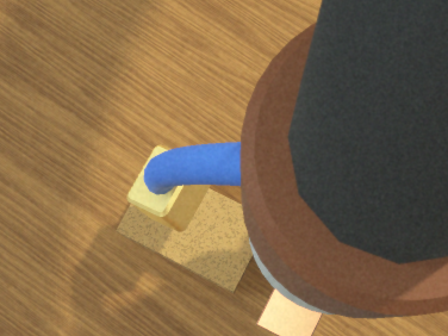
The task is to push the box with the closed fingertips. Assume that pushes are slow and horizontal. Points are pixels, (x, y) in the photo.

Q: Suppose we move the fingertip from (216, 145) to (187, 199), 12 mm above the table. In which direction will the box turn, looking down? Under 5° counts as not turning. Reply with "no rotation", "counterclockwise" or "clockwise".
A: counterclockwise
